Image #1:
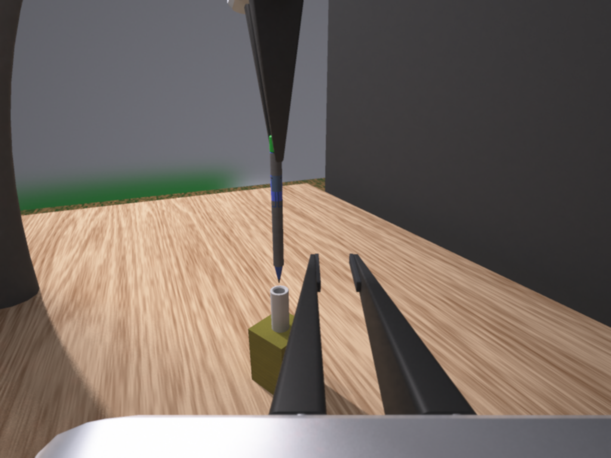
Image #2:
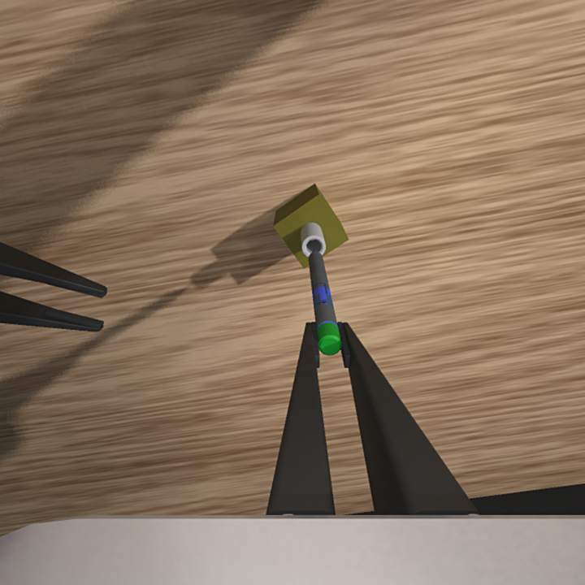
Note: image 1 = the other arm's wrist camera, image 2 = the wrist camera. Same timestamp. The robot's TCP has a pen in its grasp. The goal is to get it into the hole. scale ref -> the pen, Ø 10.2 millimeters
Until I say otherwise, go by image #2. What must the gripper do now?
It's lined up and straight, so slide it straight in.
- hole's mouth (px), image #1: [279, 290]
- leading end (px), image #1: [279, 282]
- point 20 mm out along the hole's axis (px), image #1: [278, 272]
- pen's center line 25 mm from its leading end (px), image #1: [278, 259]
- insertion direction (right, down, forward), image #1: [0.00, 0.93, 0.36]
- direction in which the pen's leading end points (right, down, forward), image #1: [0.00, 0.93, 0.36]
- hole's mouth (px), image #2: [313, 247]
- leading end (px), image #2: [314, 250]
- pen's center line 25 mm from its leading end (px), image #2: [315, 261]
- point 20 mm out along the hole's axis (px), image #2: [315, 255]
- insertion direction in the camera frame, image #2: [0.00, -0.39, 0.92]
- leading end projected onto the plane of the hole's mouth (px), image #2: [313, 247]
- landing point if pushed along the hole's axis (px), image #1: [279, 290]
